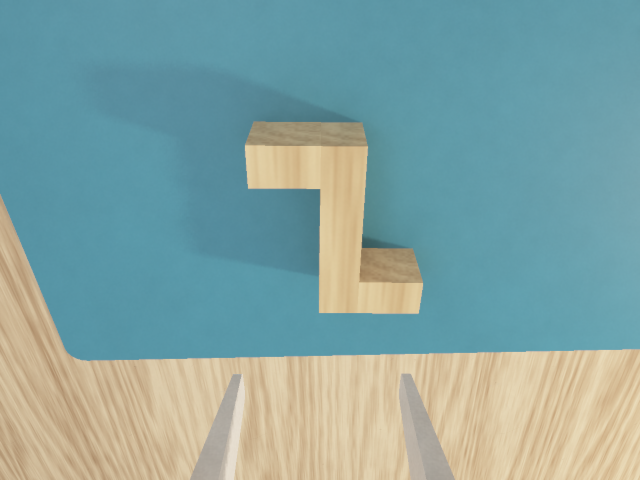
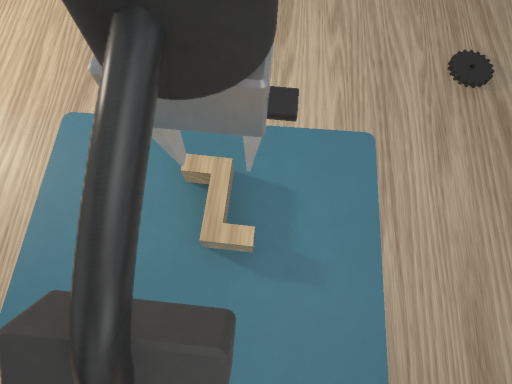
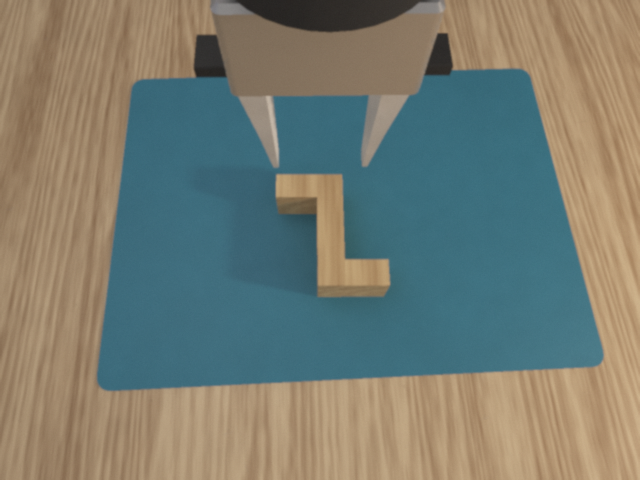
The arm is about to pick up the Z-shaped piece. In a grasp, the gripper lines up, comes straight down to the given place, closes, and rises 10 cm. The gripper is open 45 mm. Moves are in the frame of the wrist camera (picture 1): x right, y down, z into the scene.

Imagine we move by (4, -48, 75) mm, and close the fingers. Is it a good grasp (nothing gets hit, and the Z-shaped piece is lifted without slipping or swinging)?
Yes

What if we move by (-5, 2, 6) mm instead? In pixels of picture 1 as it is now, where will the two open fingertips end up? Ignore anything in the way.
(229, 386) and (378, 385)

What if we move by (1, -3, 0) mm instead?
(248, 371) and (404, 371)

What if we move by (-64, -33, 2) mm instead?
(27, 268) and (180, 267)

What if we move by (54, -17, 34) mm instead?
(410, 307) and (535, 307)

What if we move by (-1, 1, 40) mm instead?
(257, 354) and (378, 353)
